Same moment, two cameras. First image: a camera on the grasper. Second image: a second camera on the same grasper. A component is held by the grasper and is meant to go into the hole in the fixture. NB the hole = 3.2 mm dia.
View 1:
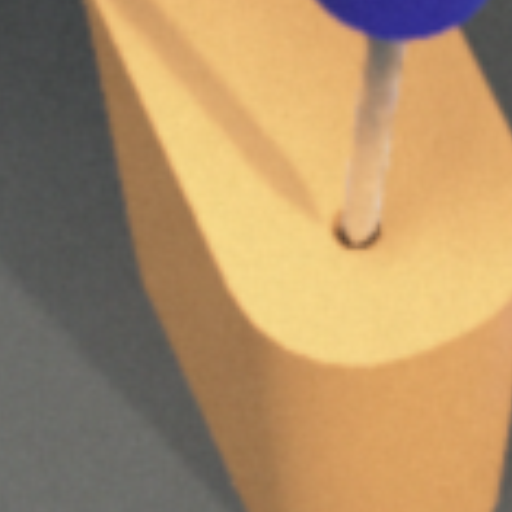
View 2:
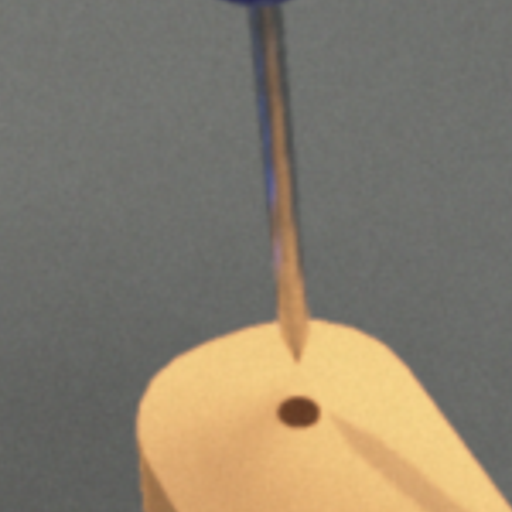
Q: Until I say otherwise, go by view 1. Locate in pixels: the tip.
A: x=356, y=242
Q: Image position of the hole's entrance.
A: x=356, y=226
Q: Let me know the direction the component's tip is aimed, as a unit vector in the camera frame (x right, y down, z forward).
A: [-0.09, 0.28, 0.96]
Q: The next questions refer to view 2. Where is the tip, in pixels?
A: x=297, y=362
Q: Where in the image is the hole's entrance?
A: x=299, y=412
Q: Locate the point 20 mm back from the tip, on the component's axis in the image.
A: x=278, y=153
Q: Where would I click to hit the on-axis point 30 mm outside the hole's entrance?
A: x=295, y=85
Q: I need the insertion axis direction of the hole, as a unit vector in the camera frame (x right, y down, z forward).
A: [0.04, 0.72, 0.69]
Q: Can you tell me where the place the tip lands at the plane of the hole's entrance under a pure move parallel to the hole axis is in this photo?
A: x=297, y=389
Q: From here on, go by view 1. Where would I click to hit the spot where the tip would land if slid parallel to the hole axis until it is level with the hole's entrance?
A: x=356, y=260
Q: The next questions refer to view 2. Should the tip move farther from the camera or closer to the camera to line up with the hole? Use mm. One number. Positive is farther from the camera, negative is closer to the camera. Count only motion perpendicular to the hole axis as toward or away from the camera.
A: -2.3
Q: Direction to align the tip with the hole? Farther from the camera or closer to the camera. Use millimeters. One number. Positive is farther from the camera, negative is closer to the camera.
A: -2.3
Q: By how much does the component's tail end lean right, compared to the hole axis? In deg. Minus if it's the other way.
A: -3
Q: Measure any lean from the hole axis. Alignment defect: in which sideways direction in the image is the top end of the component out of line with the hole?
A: Left
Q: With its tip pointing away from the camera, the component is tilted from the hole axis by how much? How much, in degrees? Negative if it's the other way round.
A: +1
